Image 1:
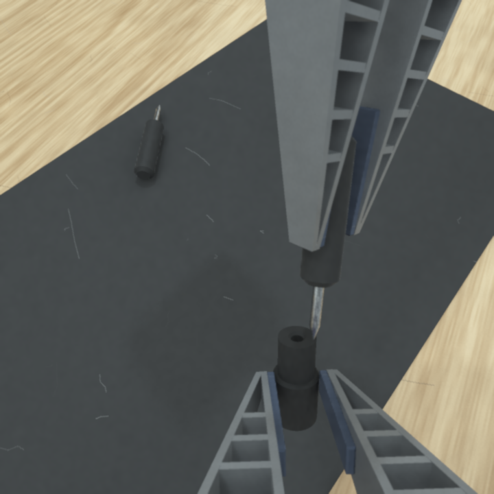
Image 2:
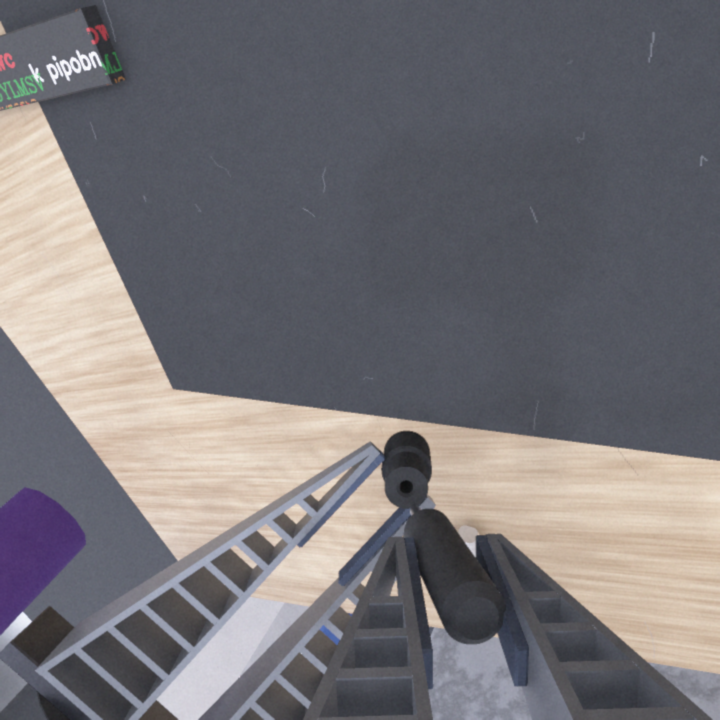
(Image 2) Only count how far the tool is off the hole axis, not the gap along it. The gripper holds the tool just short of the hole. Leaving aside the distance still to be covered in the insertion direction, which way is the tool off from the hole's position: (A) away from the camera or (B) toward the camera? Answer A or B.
A
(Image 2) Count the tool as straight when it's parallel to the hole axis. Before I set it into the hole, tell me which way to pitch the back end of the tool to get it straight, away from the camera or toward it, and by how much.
Away from the camera by 3.7°
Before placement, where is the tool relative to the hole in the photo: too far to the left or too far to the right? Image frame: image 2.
It's too far to the right.
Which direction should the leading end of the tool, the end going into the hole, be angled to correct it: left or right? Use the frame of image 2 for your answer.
right
